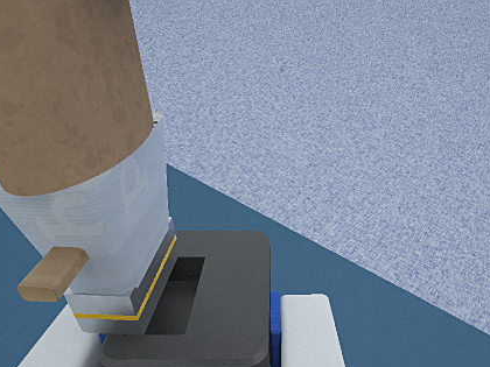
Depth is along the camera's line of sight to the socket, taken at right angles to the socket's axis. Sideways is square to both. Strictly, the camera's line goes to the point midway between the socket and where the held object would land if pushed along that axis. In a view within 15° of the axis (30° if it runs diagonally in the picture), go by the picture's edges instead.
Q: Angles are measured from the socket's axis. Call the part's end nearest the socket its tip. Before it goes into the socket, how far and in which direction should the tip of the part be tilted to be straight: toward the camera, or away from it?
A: 3° toward the camera
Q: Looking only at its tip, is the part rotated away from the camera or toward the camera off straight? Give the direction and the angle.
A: Away from the camera, 3°
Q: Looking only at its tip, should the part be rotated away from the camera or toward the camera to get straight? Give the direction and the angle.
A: Toward the camera, 3°
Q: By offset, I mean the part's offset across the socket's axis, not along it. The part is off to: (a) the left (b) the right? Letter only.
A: a
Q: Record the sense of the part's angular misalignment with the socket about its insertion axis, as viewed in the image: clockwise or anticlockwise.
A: clockwise
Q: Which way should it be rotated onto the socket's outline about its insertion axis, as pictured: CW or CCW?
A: CCW
